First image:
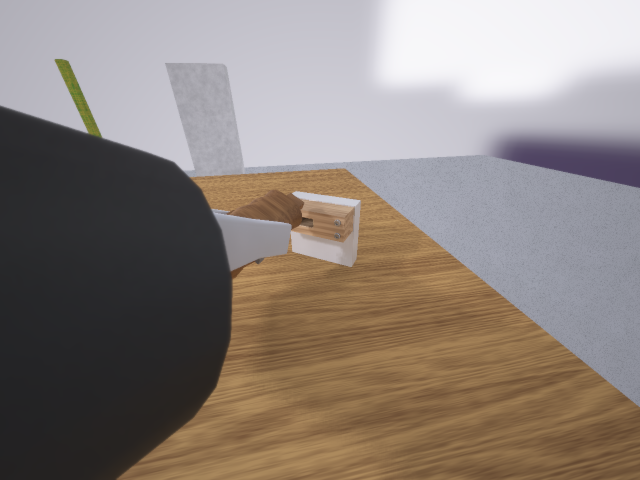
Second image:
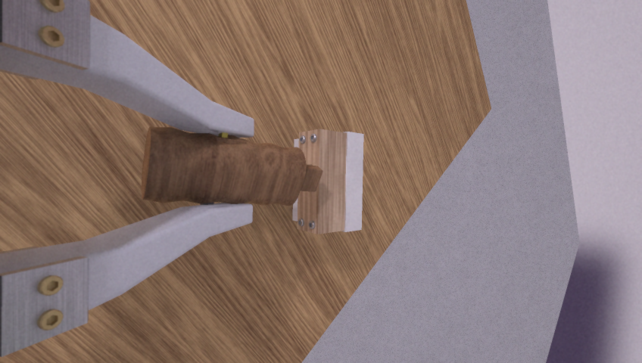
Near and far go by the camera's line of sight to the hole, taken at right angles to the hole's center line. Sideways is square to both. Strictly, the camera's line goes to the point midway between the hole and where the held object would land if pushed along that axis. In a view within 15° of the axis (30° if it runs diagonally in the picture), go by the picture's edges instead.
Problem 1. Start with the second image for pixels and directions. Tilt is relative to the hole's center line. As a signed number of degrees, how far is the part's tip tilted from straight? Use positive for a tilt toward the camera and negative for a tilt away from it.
+4°

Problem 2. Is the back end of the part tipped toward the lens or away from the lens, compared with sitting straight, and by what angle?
Away from the lens, 4°

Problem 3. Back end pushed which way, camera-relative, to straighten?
Toward the camera.

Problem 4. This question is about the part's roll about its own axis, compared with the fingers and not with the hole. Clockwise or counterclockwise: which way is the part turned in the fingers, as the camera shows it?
clockwise

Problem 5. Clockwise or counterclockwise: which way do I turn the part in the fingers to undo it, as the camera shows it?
counterclockwise

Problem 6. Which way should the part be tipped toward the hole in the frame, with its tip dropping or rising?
rising

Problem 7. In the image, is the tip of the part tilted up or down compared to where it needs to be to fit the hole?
down

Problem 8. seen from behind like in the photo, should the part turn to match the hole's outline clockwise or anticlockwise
anticlockwise

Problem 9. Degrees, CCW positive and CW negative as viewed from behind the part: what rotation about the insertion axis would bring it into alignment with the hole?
26°

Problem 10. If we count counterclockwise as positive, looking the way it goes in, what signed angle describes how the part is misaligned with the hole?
-26°

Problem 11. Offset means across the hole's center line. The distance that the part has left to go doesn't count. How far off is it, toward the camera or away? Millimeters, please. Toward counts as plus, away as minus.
+23.9 mm

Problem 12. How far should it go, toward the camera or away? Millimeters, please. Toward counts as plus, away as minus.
-23.9 mm

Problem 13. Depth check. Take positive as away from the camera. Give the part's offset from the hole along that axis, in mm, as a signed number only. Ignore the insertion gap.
-23.9
